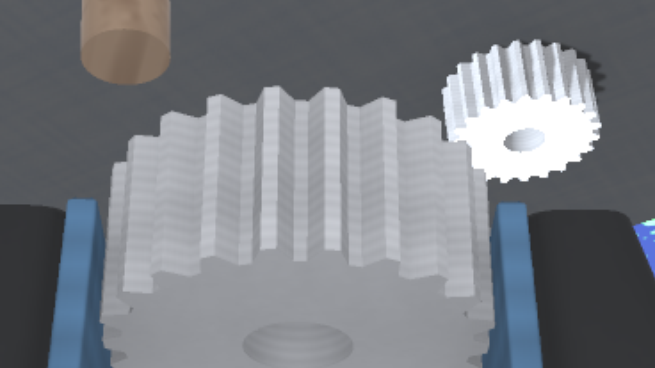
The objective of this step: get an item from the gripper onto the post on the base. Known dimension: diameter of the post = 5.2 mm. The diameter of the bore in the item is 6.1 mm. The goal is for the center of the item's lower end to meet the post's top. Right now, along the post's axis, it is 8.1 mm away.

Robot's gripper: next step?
Swing the item's back end 4° right, pivoting on its leading end. Move the item 10 mm left and 3 mm towards the camera. Then slide it straight on.
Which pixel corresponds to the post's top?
[125, 57]
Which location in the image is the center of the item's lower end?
[299, 198]
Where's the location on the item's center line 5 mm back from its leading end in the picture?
[298, 274]
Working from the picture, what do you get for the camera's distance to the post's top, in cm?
8.2 cm
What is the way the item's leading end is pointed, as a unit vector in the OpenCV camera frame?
[0.00, -0.88, 0.47]
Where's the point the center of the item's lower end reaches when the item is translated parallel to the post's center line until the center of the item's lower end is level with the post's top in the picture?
[291, 84]
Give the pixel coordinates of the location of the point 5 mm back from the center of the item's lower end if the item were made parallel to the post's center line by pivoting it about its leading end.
[304, 273]
